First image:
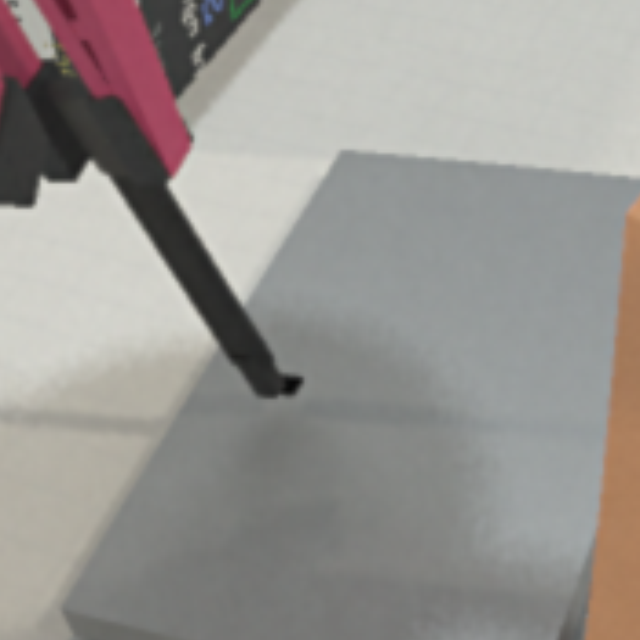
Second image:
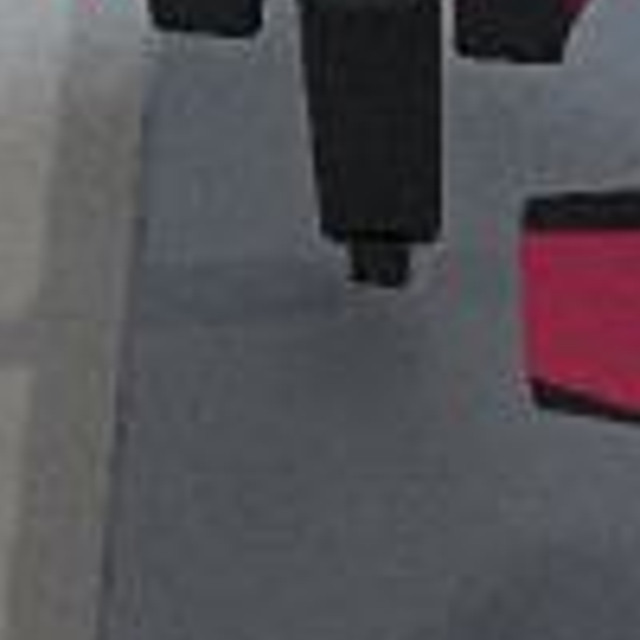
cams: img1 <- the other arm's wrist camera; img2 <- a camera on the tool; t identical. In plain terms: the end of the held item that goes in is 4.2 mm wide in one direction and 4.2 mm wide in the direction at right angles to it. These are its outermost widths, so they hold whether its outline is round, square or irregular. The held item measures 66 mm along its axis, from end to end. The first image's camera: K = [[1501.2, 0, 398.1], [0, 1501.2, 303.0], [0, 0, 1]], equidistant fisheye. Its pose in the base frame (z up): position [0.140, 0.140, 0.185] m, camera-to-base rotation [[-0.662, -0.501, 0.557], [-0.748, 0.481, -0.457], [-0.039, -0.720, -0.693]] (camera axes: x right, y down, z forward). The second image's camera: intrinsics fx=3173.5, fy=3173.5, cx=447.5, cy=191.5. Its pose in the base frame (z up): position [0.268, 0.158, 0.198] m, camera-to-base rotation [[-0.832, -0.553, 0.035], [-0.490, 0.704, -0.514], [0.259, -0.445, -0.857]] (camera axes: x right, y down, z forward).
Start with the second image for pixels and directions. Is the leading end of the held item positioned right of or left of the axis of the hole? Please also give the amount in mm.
Right, 1.1 mm
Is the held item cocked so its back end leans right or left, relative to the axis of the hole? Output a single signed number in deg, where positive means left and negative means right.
5
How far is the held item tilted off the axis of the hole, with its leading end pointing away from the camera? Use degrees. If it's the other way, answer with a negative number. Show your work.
If it were straight, the held item would be seen about 27° from end-on
It's seen about 17° from end-on
Its back end leans 27 - 17 = 10° toward the camera, so its leading end points away from the camera
Answer: 10
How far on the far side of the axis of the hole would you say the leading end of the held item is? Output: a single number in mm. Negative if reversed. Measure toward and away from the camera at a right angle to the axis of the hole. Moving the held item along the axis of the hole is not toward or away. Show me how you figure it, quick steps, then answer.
The second image: leading end at (381,260), hole at (375,221)
The first image: leading end at (272,390), hole at (287,385)
Let g be the gap along the axis, d the offset away from the second image's camera, and s the offset to the right in the second image
s ≈ 1.1 mm
In the second image it looks -2.4 mm out along the axis: 0.47 g + 0.88 d = -2.4
In the first image it looks -0.1 mm out along the axis: 0.73 g + 0.48 d - 0.48 s = -0.1
Solving: g = 3.7 mm, d = -4.7 mm
Answer: -4.7
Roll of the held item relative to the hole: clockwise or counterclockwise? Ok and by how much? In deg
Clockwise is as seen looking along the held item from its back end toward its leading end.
Can't tell exactly from this view: somewhere between 6° clockwise and 23° counterclockwise. A closer look or another angle would help.
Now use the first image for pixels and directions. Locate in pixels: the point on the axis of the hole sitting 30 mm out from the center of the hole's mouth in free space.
(245,241)
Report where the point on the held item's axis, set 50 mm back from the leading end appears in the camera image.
(130,169)
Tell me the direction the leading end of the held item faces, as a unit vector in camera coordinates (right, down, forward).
[0.32, 0.63, 0.70]
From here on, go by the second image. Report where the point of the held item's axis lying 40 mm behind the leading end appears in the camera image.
(371,42)
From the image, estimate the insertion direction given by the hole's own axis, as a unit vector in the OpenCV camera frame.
[-0.14, 0.46, 0.88]
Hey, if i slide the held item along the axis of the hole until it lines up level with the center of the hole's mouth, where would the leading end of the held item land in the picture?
(375,284)
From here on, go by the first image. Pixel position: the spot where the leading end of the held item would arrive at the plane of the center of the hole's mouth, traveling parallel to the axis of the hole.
(276,406)
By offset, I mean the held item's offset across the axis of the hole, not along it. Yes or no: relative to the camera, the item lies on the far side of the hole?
No
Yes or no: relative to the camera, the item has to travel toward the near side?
No
